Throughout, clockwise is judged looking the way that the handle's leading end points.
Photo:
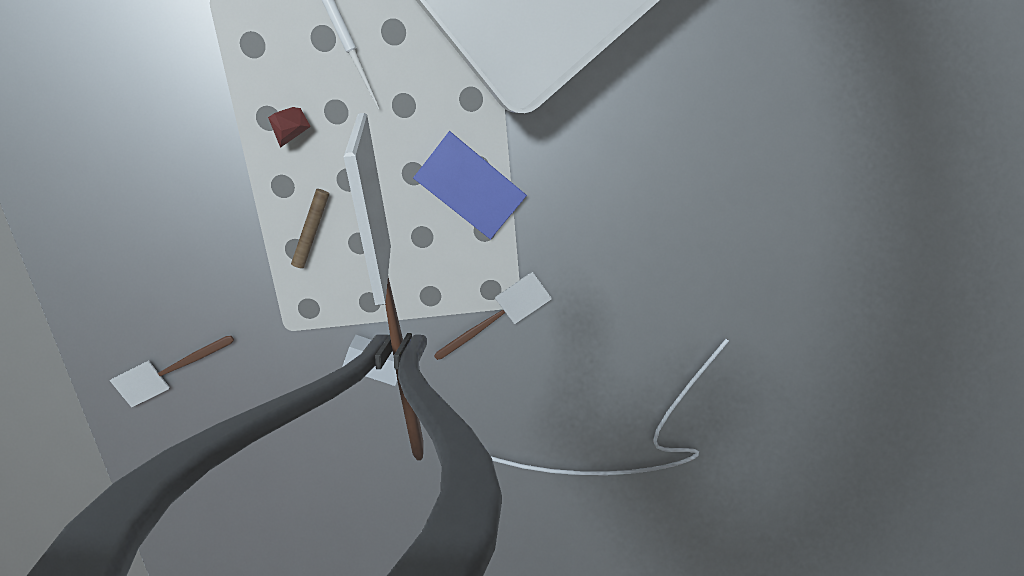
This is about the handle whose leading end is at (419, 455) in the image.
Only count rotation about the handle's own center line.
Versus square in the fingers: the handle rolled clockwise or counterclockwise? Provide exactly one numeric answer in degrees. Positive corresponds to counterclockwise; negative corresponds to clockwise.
7.9
